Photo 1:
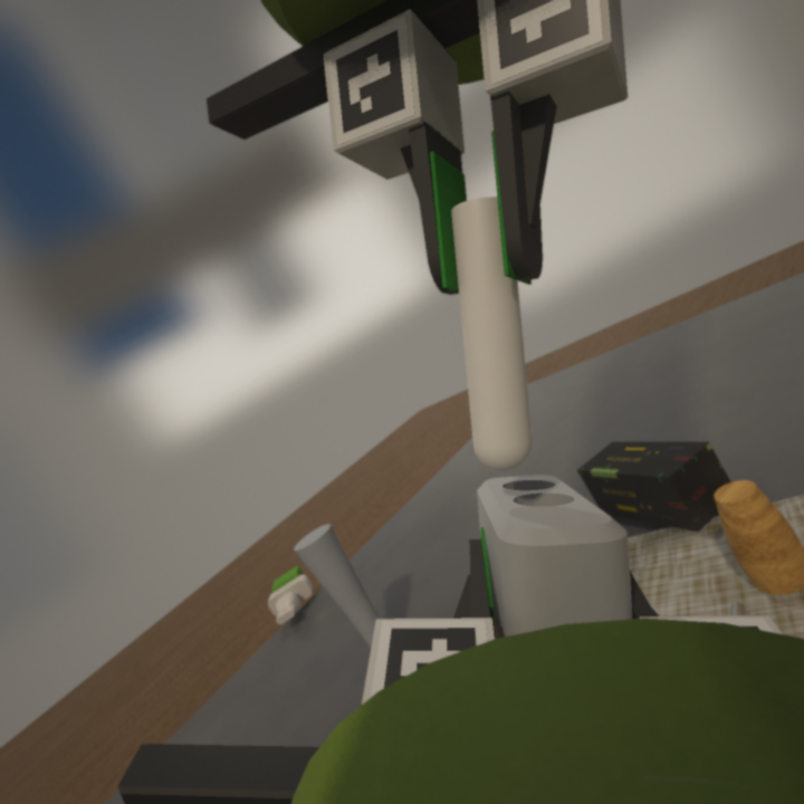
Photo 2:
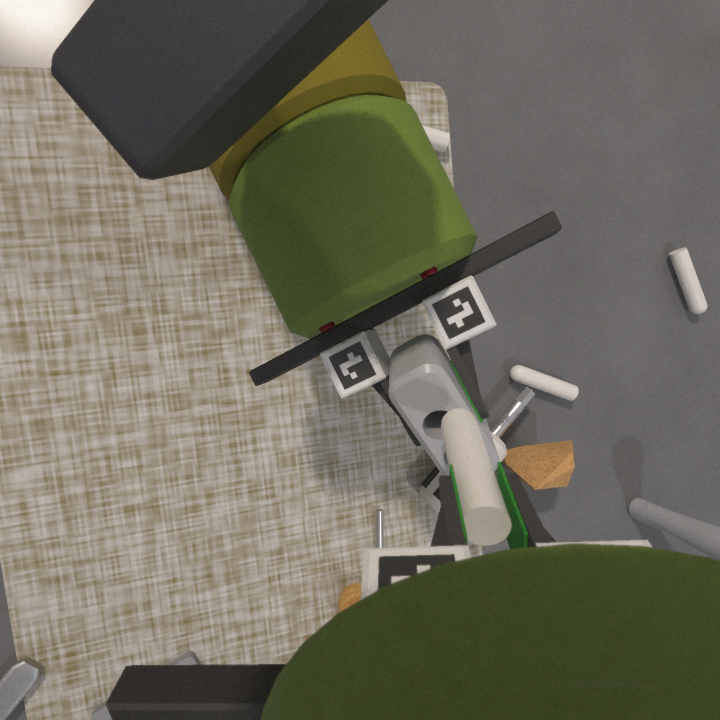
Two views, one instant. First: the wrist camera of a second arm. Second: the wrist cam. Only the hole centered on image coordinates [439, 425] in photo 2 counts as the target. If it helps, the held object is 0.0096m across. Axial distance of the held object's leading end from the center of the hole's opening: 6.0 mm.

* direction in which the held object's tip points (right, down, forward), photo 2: [0.06, -0.37, 0.93]
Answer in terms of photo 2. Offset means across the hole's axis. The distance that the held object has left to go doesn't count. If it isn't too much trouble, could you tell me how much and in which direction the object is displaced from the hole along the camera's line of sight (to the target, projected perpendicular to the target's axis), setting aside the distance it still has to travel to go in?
5.3 mm toward the camera
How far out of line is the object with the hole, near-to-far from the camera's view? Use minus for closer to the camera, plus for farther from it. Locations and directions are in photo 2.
-5.3 mm
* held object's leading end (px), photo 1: (505, 470)
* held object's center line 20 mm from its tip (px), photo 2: (467, 457)
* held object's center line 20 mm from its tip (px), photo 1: (494, 351)
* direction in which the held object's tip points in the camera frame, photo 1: [0.10, 0.99, 0.04]
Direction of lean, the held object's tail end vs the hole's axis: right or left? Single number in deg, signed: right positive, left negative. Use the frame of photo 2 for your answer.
1
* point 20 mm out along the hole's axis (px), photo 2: (446, 465)
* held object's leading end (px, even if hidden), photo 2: (456, 417)
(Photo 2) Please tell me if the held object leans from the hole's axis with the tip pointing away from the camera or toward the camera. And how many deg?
1° away
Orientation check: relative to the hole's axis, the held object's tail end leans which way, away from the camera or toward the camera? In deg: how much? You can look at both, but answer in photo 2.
1° toward
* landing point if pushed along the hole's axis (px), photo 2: (454, 407)
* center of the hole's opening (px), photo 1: (543, 499)
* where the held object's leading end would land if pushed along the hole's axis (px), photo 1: (507, 506)
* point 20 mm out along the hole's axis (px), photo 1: (535, 384)
